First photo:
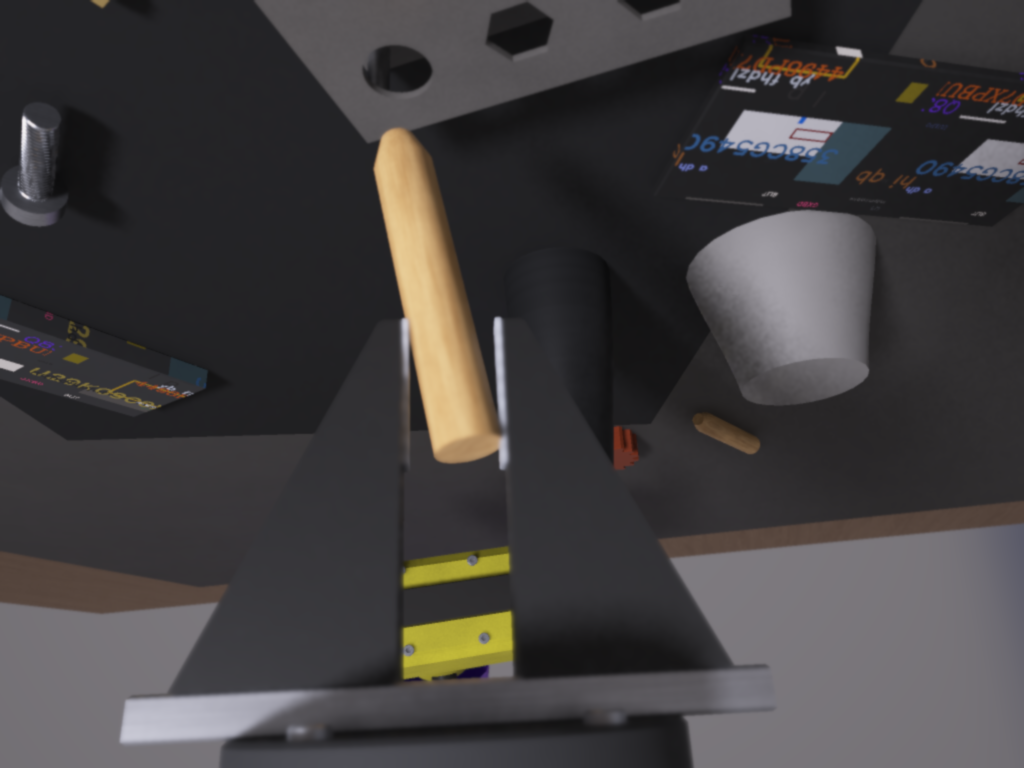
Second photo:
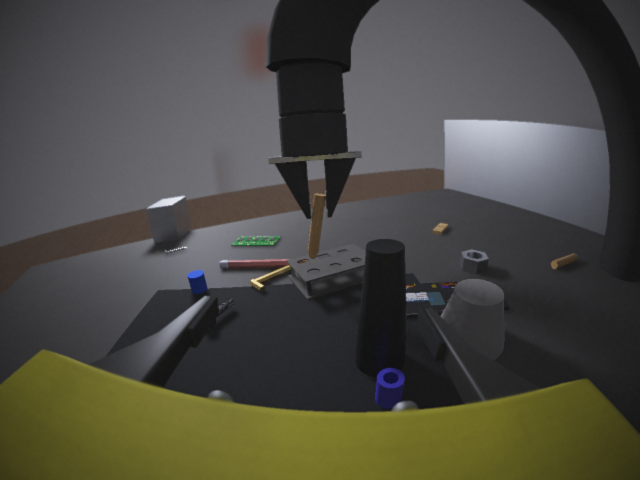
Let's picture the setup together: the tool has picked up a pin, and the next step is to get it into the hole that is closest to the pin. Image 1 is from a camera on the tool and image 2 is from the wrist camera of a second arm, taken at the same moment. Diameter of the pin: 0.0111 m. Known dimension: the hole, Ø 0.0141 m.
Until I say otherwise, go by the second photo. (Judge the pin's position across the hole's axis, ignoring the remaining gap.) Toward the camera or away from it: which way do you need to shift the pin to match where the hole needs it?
Away
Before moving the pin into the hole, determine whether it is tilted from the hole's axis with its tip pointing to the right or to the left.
Left
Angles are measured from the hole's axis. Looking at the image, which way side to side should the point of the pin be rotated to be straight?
Right
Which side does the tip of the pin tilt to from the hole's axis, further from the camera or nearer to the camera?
Nearer
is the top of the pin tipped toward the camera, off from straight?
no
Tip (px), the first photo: [397, 140]
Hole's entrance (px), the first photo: [397, 73]
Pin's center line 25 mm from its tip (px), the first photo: [421, 244]
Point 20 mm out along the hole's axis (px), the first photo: [396, 152]
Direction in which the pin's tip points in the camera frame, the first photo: [-0.24, -0.88, 0.41]
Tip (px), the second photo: [312, 257]
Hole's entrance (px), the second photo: [313, 271]
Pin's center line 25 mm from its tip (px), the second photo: [315, 234]
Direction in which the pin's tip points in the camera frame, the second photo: [-0.12, 0.95, 0.30]
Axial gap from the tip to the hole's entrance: 0.0162 m
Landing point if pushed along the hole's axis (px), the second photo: [313, 271]
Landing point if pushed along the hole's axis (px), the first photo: [398, 77]
